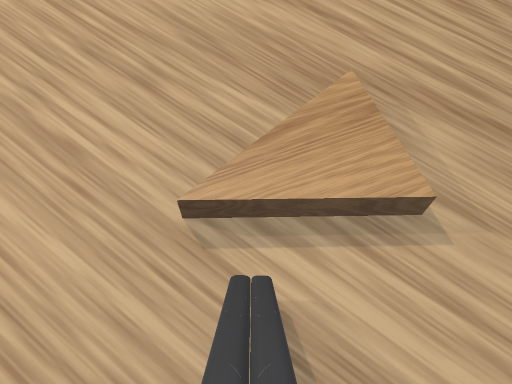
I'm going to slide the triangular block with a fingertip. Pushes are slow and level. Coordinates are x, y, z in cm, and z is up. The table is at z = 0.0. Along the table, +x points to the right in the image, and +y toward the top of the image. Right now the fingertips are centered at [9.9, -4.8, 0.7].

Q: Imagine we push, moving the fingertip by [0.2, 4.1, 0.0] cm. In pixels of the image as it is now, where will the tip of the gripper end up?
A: [255, 175]

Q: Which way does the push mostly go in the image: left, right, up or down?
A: up

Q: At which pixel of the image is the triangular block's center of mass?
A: [321, 161]

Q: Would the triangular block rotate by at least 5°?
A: Yes.
